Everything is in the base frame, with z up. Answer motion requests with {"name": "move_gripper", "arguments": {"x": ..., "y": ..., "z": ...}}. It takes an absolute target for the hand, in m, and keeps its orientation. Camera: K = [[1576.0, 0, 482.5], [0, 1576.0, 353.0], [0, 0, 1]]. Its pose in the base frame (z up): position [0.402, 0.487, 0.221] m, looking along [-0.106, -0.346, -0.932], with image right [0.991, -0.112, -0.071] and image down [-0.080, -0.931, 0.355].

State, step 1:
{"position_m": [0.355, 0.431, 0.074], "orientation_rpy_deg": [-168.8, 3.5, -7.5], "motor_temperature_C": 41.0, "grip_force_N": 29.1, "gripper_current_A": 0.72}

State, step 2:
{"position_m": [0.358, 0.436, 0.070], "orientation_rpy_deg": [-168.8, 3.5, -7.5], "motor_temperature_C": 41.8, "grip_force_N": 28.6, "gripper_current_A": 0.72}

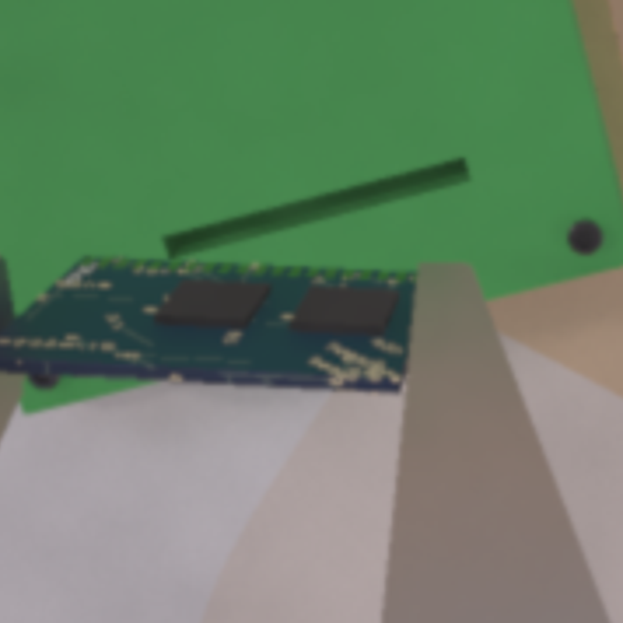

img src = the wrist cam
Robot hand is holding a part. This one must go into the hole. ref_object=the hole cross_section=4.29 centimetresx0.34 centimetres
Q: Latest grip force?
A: 28.6 N

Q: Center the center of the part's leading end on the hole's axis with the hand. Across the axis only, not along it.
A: {"name": "move_gripper", "arguments": {"x": 0.359, "y": 0.435, "z": 0.070}}

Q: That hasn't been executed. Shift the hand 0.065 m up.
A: {"name": "move_gripper", "arguments": {"x": 0.358, "y": 0.436, "z": 0.135}}

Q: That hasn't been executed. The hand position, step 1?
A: [0.355, 0.431, 0.074]
